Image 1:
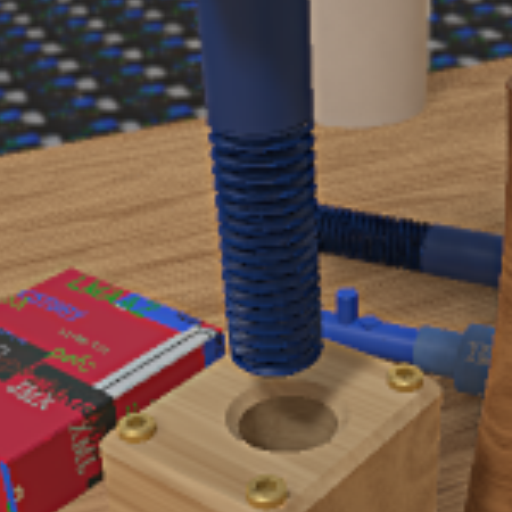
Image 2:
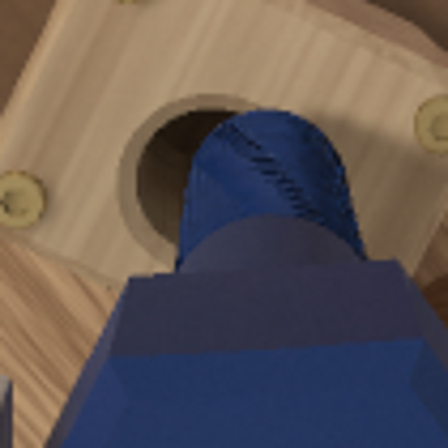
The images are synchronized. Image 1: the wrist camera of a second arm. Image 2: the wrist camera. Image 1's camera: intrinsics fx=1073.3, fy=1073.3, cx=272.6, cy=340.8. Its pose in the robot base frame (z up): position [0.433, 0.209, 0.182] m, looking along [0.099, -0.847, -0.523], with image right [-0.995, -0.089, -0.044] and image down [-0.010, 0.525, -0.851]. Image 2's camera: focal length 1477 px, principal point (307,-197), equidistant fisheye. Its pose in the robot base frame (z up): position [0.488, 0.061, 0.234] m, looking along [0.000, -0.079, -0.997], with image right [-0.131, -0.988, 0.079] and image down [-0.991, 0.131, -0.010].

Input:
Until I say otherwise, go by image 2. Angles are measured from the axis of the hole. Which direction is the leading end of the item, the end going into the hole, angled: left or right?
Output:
right
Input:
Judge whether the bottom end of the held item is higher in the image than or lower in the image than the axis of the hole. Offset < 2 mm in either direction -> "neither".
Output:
higher
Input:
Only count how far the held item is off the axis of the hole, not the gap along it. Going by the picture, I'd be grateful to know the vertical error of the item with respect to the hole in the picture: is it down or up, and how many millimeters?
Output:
Up, 3 mm
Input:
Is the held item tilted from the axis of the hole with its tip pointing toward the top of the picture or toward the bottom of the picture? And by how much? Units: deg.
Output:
0°
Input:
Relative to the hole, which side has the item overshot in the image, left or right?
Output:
Right
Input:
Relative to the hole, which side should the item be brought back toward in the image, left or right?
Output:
Left
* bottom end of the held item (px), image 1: (276,351)
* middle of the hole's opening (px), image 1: (287,414)
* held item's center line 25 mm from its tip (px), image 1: (267,217)
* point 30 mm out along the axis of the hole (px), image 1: (280,252)
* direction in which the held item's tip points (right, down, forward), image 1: [0.06, 0.83, 0.56]
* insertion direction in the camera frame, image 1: [0.04, 0.85, 0.52]
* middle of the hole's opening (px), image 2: (212,187)
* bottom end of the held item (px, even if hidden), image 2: (267,181)
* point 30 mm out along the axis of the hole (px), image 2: (217,270)
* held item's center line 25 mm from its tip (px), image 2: (270,250)
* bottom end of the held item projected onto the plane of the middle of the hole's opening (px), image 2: (263,162)
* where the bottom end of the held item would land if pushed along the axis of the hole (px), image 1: (278,394)
